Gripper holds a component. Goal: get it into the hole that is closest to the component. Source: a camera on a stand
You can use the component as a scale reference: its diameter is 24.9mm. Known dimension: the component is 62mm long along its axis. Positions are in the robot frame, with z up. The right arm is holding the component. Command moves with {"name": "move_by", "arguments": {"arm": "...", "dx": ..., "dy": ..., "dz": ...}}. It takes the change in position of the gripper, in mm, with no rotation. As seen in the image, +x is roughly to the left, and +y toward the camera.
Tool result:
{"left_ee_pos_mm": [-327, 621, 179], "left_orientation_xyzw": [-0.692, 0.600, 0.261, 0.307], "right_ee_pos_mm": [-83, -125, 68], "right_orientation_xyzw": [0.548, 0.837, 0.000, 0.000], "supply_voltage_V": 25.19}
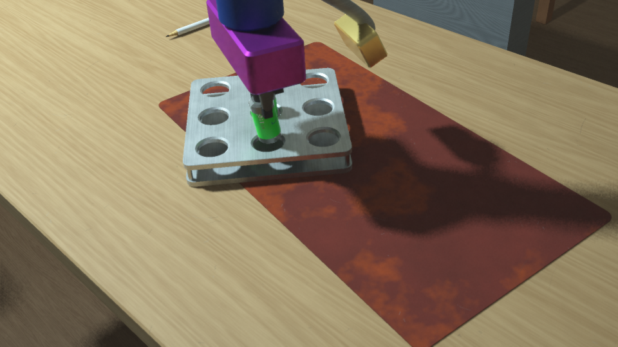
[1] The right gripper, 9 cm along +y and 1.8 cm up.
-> {"name": "move_by", "arguments": {"arm": "right", "dx": 0, "dy": 90, "dz": 18}}
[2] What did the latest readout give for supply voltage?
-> 25.19 V
